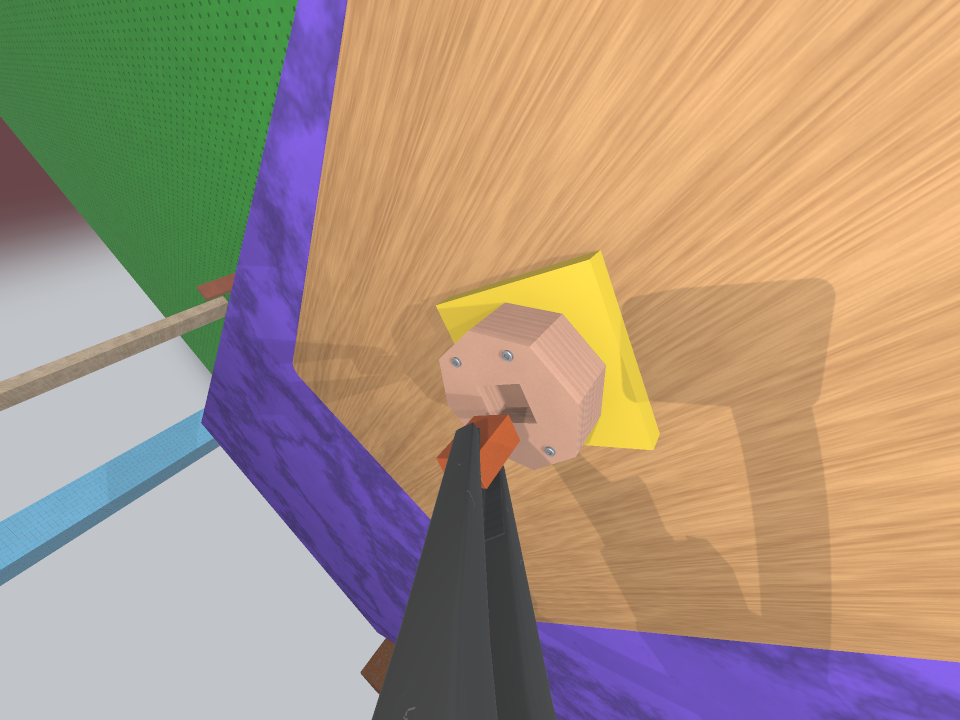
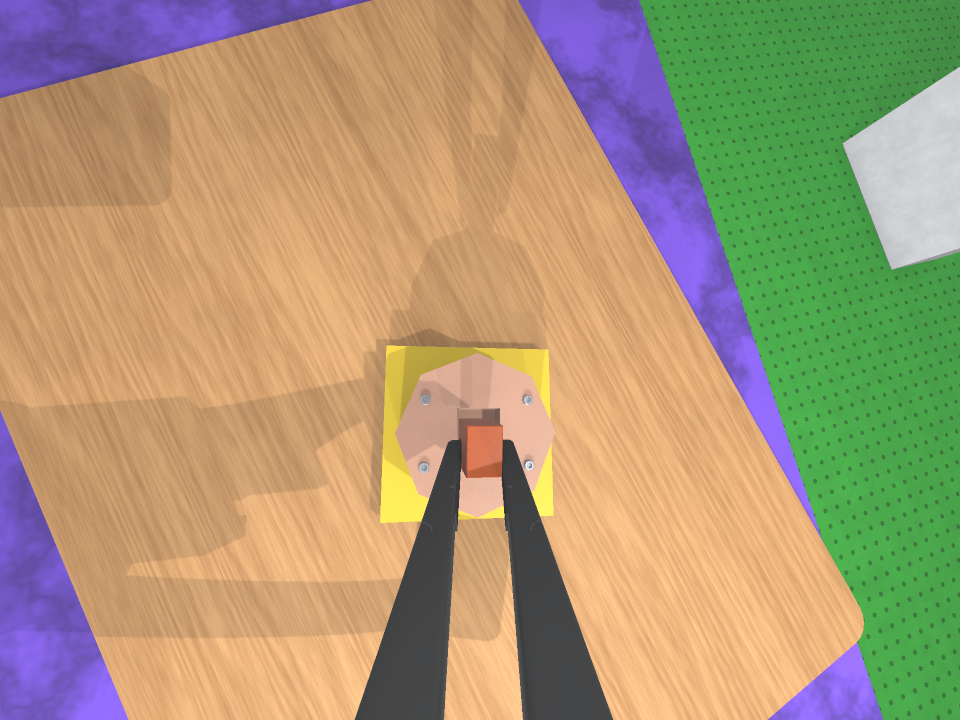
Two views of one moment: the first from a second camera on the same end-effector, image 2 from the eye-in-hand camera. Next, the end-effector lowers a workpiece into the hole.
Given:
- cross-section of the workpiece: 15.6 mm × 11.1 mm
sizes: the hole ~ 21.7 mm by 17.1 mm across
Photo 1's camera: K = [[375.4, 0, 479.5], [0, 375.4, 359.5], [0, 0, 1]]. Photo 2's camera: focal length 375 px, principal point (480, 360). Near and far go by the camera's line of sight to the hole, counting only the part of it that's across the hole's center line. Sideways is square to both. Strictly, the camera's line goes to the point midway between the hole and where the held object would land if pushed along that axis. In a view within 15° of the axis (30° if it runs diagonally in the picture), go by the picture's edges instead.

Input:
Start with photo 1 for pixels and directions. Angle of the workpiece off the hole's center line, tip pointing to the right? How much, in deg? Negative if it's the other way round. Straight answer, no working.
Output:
-2
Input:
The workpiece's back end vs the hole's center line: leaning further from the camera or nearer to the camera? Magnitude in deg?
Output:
nearer, 5°
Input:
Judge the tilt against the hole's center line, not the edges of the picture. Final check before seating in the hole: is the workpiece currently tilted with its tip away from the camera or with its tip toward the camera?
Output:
It is tilted with its tip 5° away from the camera.
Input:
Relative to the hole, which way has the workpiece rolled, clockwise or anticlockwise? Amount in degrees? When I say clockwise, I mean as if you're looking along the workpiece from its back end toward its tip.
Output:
0°
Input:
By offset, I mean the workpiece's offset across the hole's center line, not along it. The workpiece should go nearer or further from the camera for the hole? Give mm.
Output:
Nearer, 1 mm.
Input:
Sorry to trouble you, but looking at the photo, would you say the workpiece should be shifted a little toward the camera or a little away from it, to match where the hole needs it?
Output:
toward
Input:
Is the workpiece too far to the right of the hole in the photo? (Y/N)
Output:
Y
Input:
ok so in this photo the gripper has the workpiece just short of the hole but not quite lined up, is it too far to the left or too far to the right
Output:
too far to the right
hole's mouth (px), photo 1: (505, 404)
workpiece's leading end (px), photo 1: (496, 427)
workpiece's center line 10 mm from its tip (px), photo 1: (482, 445)
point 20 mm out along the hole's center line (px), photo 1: (474, 438)
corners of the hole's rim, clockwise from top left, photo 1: (475, 386), (519, 383), (537, 423), (492, 422)
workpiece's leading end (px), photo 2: (473, 440)
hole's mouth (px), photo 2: (478, 435)
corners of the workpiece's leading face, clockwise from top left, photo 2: (458, 418), (488, 418), (488, 461), (457, 462)
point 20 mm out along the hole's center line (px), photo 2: (487, 438)
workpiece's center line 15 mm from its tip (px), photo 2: (480, 446)
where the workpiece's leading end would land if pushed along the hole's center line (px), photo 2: (470, 438)
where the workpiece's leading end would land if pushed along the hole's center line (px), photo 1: (510, 411)
